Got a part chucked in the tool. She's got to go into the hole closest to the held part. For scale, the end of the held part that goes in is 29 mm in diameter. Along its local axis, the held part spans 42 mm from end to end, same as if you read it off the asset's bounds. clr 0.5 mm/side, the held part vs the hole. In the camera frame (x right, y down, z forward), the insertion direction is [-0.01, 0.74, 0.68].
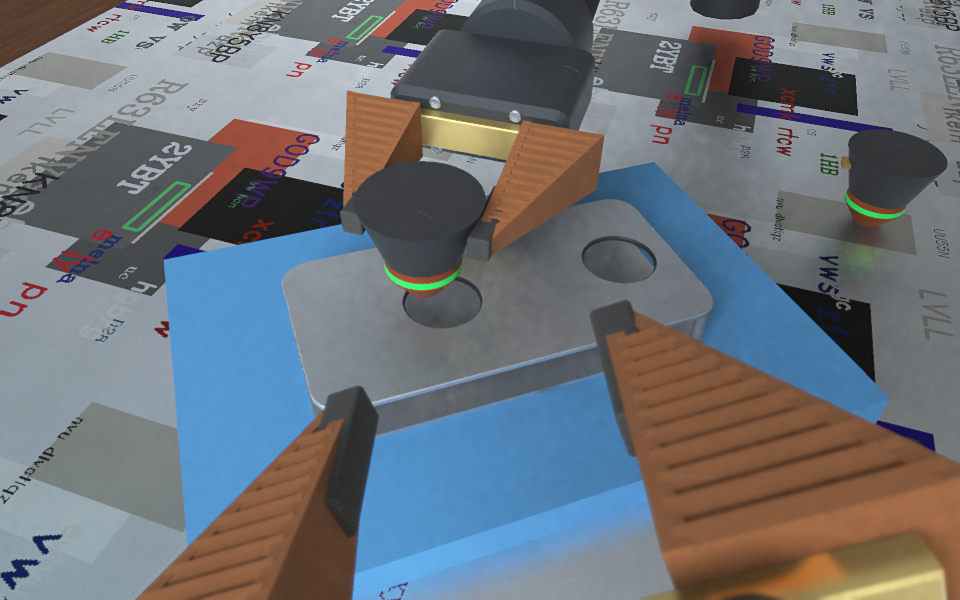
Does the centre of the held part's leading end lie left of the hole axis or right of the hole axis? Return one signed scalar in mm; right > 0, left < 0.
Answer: -6.6

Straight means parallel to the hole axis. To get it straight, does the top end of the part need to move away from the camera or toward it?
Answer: Away

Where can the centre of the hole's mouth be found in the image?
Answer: (442, 300)

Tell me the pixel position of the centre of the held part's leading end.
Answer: (424, 285)

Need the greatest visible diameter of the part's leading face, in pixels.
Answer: 34

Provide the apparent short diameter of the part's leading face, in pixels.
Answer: 23

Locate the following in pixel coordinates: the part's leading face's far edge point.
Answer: (424, 274)

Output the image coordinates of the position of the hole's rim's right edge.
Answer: (480, 298)

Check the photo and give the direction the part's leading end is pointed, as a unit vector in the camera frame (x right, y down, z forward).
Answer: [-0.01, 0.71, 0.70]

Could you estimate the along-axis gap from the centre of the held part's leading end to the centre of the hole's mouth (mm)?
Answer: 7.9

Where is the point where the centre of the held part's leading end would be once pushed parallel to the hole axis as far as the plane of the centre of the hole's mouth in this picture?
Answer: (425, 300)

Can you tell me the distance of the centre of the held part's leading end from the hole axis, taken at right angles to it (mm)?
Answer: 6.6
